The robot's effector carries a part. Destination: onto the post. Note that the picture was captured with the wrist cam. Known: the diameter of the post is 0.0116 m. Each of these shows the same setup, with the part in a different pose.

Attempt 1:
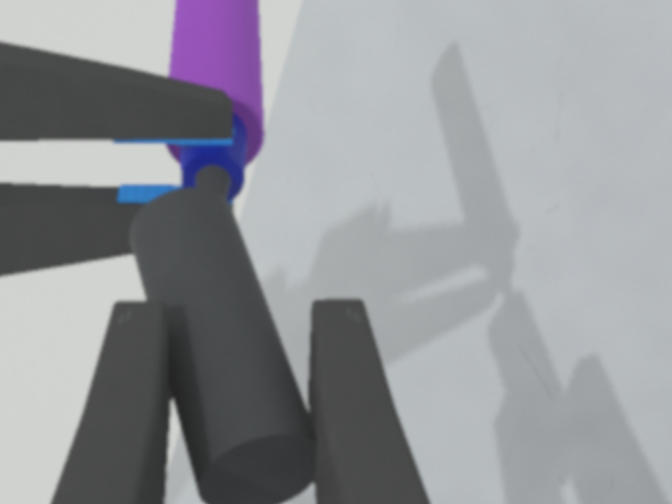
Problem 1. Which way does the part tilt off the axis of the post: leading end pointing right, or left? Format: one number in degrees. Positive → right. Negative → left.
-15
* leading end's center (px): (182, 226)
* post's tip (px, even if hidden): (211, 212)
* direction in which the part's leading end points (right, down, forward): [-0.26, -0.67, 0.69]

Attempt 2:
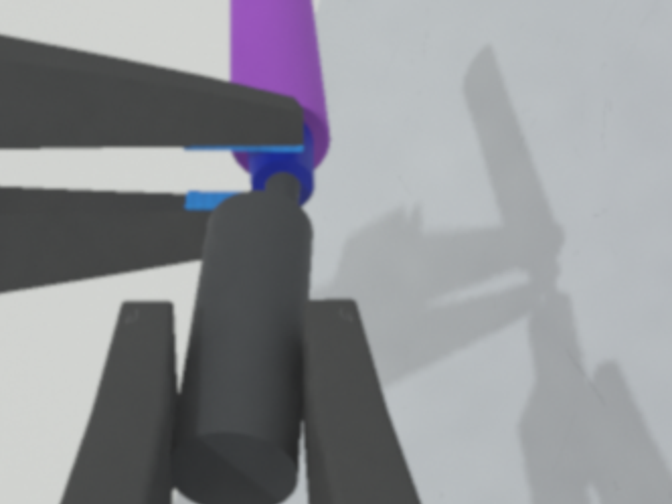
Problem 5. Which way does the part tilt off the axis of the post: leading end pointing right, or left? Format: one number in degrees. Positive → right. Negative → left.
6
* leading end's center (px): (260, 230)
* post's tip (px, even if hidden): (284, 219)
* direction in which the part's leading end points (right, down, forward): [0.08, -0.65, 0.76]

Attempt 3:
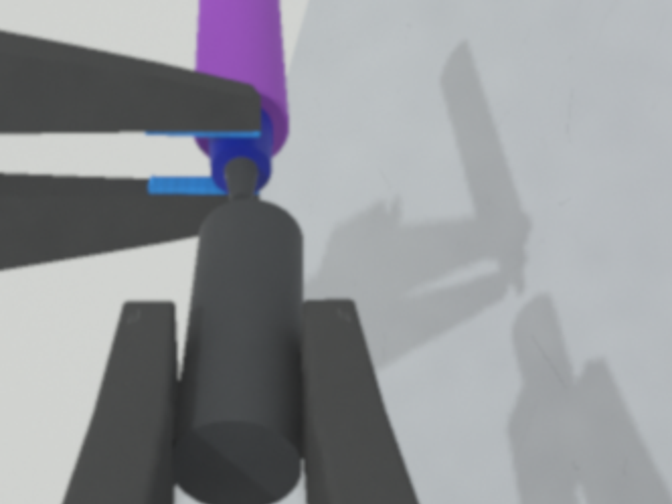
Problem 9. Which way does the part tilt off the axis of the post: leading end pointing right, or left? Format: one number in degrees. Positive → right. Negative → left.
3
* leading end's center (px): (251, 240)
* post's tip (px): (241, 201)
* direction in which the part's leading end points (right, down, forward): [0.03, -0.59, 0.81]

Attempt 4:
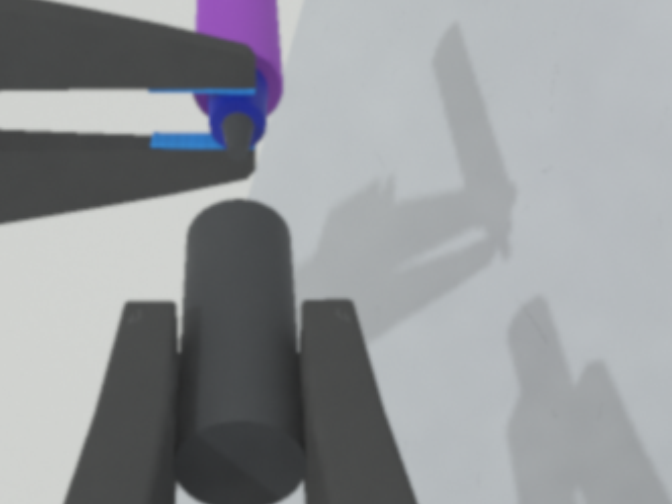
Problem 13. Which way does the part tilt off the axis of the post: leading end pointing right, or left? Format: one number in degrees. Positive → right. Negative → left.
0
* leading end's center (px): (238, 240)
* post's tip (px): (238, 153)
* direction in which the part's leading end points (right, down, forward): [-0.02, -0.59, 0.81]

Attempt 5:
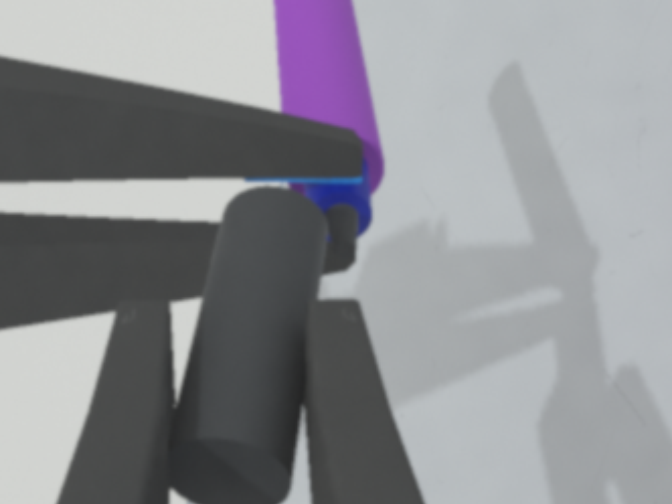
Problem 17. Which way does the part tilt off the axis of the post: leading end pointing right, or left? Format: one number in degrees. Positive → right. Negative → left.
10
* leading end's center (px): (275, 224)
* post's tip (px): (345, 250)
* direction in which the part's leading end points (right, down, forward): [0.14, -0.68, 0.72]
